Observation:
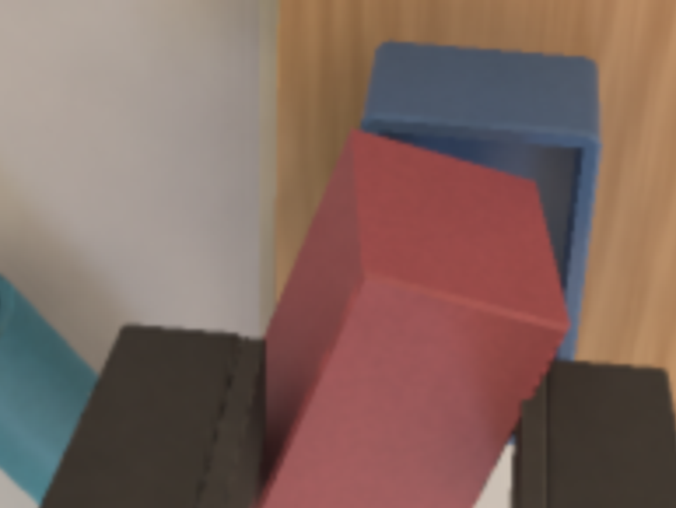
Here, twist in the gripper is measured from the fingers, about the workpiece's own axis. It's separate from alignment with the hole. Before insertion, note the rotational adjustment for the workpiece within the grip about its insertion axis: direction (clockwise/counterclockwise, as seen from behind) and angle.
Counterclockwise, 18°

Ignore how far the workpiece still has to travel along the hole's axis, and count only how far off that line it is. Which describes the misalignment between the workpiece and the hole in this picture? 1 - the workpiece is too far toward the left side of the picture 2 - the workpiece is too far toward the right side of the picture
1

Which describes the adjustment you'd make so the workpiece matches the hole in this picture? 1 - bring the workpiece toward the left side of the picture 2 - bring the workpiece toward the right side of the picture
2

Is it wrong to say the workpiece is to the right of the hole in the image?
Yes

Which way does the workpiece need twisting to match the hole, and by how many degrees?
Counterclockwise, 18°

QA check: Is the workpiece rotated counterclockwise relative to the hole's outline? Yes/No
No

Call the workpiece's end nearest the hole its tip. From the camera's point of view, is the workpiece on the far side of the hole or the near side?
The near side

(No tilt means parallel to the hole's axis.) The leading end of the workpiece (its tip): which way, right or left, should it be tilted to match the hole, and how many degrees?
Right, 8°
